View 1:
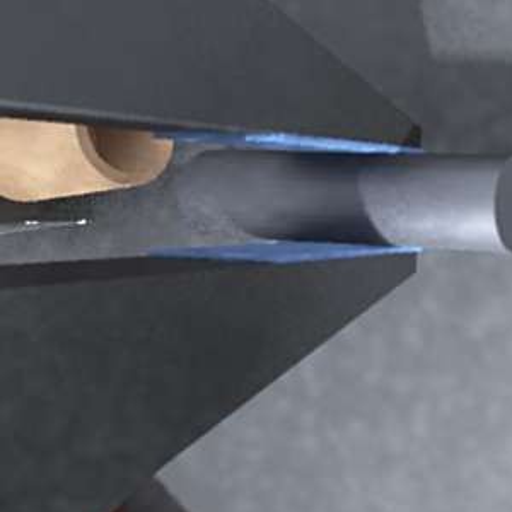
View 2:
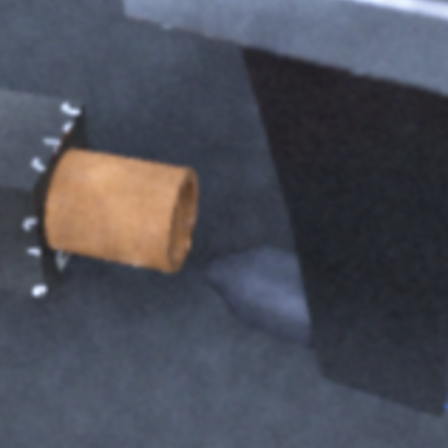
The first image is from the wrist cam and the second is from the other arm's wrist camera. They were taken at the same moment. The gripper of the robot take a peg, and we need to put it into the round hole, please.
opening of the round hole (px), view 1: [126, 129]
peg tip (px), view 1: [169, 192]
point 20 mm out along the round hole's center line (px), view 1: [255, 107]
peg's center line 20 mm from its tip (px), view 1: [305, 196]
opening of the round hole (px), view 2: [183, 220]
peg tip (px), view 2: [210, 271]
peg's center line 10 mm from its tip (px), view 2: [281, 293]
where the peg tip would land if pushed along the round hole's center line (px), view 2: [164, 262]
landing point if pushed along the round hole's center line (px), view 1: [129, 198]

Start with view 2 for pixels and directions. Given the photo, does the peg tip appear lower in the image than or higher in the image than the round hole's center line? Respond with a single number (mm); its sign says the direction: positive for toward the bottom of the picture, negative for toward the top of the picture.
+6.0

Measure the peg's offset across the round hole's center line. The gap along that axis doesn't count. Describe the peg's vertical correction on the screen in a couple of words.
Move it up

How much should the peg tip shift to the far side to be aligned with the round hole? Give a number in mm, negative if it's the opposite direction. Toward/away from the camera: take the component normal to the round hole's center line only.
+6.5

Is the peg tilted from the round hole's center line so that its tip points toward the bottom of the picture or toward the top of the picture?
up

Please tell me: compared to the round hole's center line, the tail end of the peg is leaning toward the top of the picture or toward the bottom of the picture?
down

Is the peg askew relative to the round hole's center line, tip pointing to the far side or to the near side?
far side

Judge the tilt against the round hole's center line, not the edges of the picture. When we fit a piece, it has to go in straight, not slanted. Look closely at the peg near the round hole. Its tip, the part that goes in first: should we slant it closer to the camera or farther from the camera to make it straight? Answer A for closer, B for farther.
A
